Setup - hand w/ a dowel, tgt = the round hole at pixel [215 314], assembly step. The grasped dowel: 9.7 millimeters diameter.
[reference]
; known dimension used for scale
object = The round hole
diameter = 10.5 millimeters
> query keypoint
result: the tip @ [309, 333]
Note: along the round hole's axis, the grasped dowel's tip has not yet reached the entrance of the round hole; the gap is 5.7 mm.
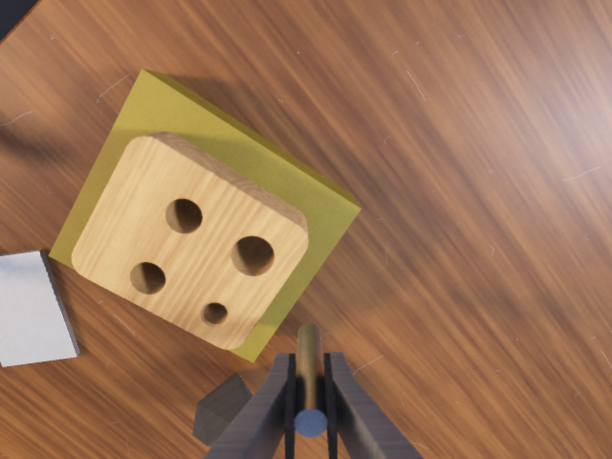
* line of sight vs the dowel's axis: 27 degrees
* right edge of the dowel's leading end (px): [320, 335]
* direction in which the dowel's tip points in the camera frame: [-0.01, -0.23, 0.97]
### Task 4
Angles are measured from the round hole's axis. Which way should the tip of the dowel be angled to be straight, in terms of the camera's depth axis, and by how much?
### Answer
Toward the camera, 4°
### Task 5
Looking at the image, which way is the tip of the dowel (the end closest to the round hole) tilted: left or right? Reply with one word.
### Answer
right
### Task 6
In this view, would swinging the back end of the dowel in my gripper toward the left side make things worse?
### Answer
Yes
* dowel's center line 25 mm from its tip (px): [309, 366]
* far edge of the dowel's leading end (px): [307, 343]
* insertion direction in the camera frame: [-0.03, -0.29, 0.96]
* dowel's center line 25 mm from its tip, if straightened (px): [311, 370]
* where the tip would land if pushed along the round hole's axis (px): [308, 326]
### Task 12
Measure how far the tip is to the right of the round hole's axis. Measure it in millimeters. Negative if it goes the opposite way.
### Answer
40.7
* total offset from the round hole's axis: 40.7 mm
